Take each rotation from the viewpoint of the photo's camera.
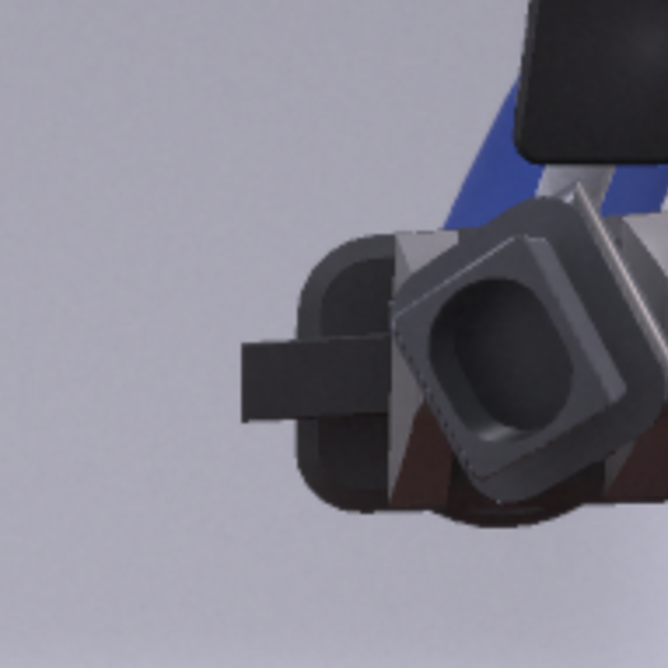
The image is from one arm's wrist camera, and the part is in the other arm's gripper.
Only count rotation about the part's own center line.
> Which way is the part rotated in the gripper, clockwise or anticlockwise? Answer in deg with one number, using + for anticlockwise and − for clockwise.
30
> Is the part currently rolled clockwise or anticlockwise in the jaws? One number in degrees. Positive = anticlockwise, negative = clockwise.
30
